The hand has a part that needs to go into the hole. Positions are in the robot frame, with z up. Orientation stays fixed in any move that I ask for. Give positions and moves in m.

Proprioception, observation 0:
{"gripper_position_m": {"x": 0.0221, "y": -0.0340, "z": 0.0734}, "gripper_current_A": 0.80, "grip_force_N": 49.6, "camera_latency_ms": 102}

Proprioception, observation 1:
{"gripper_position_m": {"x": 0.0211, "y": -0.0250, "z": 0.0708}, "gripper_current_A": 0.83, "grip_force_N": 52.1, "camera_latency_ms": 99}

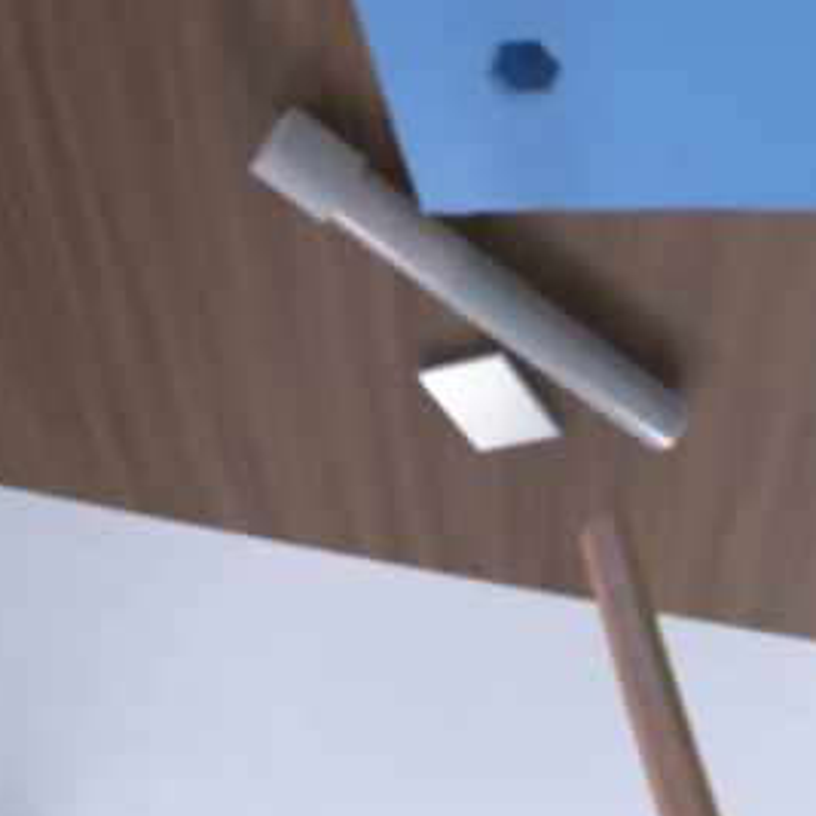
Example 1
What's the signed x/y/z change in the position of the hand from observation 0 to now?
{"x": -0.0010, "y": 0.0090, "z": -0.0026}
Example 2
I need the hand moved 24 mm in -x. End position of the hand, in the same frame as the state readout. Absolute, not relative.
{"x": -0.0029, "y": -0.0250, "z": 0.0708}
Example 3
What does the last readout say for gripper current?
0.83 A
